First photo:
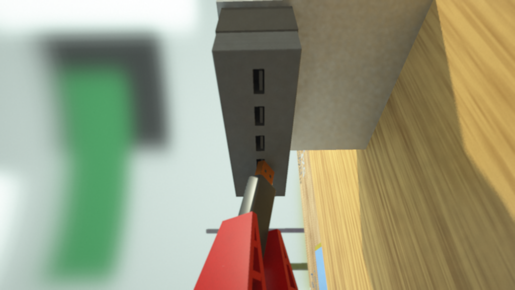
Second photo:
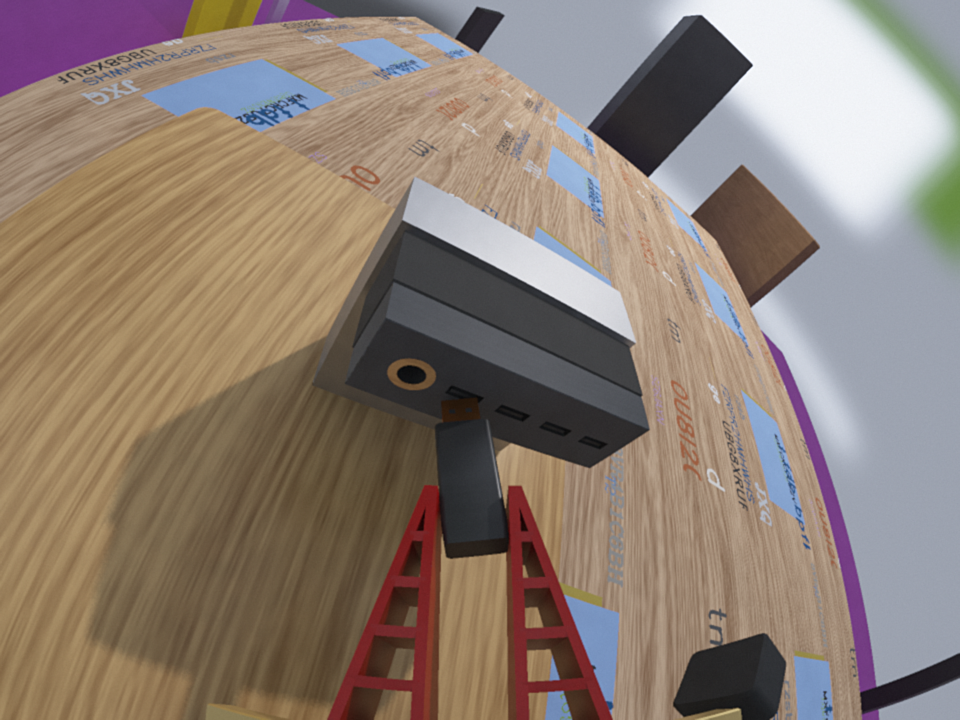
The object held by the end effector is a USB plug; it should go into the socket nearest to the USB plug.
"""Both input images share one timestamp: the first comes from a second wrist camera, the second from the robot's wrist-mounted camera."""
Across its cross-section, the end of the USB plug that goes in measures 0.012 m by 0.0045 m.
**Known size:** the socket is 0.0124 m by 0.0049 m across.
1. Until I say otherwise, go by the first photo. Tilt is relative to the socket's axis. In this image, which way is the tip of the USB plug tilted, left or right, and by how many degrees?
Right, 12 degrees

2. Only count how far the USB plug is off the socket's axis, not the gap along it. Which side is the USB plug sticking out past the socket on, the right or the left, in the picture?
right

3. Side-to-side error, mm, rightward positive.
3 mm

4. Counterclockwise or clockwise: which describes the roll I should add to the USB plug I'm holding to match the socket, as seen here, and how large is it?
Clockwise, 32°.
